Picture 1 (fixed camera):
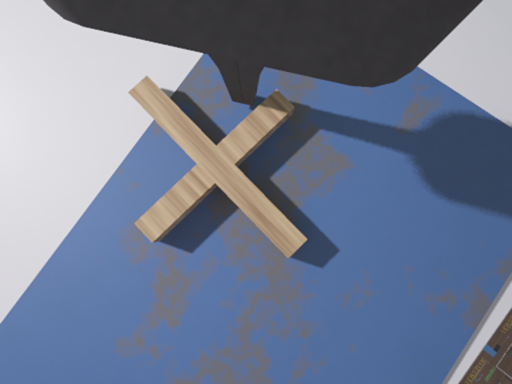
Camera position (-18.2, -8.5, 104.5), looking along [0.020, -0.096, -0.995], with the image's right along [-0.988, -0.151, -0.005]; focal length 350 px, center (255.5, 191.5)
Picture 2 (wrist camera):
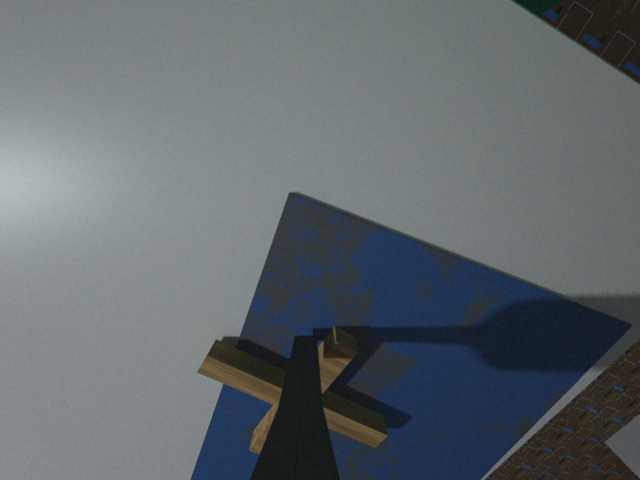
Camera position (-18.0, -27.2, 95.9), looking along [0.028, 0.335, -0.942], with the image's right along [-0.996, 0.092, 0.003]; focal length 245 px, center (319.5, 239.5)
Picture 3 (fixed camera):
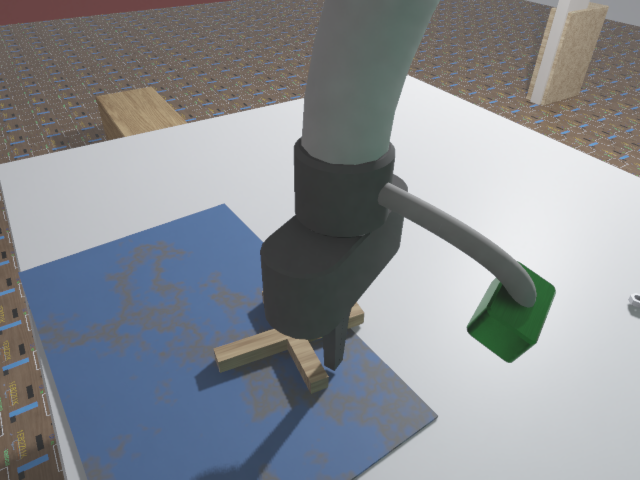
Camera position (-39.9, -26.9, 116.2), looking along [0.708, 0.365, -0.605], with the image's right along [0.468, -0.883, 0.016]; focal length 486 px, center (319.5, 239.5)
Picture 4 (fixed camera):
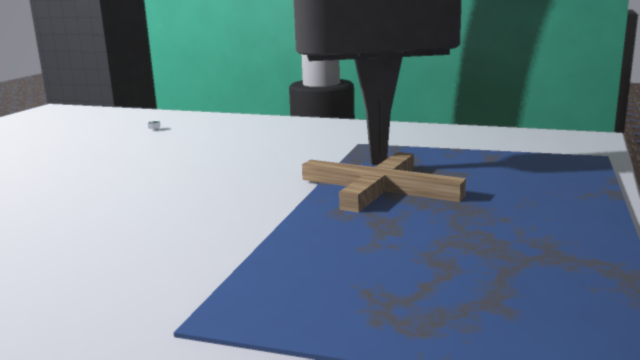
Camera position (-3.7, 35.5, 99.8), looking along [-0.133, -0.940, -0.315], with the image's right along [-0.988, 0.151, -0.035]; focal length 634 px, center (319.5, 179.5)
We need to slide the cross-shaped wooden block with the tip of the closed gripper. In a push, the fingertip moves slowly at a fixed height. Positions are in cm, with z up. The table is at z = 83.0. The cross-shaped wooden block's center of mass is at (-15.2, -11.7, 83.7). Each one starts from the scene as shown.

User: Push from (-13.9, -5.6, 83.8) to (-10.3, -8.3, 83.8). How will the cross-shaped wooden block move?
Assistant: It slides, and turns clockwise by about 25° (seen from above).

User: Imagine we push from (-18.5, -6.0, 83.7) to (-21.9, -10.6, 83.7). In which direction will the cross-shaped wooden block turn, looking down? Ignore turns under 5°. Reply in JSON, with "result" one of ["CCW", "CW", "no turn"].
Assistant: {"result": "CCW"}

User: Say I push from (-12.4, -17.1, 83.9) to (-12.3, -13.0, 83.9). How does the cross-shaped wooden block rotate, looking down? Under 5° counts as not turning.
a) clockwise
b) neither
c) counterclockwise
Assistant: c

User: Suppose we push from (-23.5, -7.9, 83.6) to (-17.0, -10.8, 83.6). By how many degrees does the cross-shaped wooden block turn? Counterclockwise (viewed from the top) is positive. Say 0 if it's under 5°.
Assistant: -6

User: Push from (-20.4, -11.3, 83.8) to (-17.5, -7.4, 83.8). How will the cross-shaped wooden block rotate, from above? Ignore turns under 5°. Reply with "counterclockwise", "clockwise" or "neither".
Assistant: clockwise

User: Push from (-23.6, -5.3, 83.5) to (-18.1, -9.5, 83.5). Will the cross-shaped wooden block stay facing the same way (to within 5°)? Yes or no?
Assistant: Yes

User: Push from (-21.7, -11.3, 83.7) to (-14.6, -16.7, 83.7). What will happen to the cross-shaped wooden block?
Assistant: It slides, and turns counterclockwise by about 40° (seen from above).

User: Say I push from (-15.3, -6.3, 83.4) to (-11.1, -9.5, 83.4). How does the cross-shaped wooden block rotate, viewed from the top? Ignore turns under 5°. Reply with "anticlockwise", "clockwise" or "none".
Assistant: clockwise

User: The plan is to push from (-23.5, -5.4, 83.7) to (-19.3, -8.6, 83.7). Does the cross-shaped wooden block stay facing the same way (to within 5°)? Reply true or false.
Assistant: true

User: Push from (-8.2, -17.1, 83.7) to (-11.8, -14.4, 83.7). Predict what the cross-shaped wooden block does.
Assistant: It slides along with almost no turn.

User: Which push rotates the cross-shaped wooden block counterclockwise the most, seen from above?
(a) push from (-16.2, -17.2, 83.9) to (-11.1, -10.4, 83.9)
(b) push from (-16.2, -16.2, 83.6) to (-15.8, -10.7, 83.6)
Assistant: (a)
